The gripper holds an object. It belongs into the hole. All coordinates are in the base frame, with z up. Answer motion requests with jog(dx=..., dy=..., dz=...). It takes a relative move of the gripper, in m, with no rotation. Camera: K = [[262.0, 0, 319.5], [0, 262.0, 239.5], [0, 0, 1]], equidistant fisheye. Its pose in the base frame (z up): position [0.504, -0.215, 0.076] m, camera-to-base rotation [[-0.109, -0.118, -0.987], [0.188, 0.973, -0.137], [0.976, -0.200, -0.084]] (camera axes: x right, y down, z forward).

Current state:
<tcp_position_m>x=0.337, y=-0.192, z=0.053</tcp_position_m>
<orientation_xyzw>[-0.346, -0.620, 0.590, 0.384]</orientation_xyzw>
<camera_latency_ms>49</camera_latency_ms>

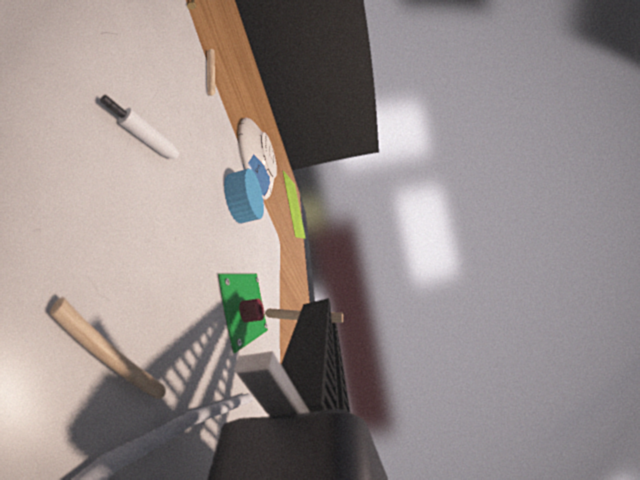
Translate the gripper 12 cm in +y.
jog(dx=0.000, dy=0.120, dz=0.000)
